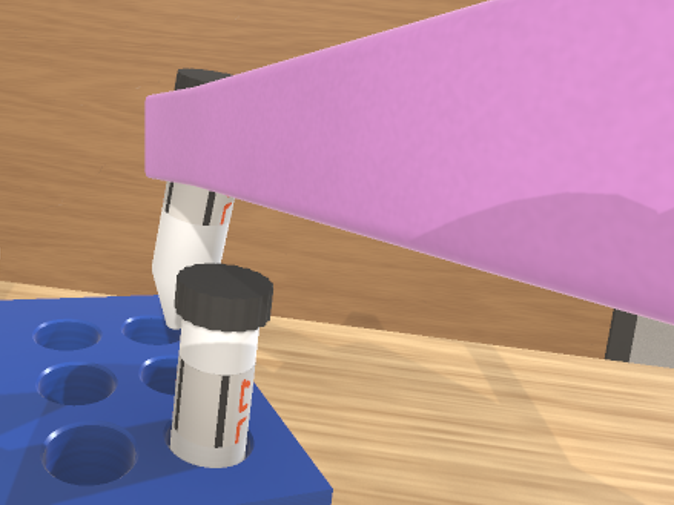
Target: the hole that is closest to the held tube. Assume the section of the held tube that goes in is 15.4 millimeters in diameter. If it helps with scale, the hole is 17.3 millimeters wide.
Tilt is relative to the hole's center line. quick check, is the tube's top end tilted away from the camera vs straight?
no

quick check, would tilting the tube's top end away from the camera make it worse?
no

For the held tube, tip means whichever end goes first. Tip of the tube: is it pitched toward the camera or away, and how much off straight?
Away, 8°

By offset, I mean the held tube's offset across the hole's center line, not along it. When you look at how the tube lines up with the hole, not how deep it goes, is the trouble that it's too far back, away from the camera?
No

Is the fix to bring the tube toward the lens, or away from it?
Away from the lens, 2.9 mm.

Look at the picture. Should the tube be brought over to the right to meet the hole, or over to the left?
right

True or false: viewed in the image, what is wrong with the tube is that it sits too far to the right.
False

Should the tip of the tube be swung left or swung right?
It should be swung right.

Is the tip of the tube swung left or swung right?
It's swung left.
